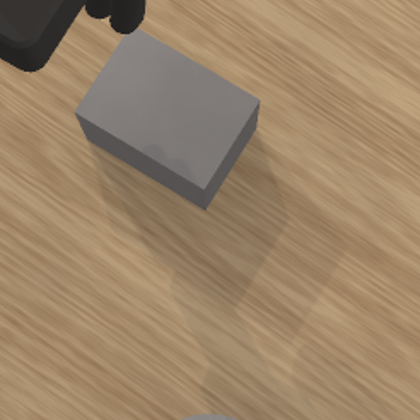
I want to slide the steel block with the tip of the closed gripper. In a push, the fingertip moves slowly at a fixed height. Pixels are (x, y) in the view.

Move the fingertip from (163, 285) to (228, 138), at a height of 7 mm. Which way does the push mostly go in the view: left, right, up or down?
up

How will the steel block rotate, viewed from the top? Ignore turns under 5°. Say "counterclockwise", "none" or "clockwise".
counterclockwise
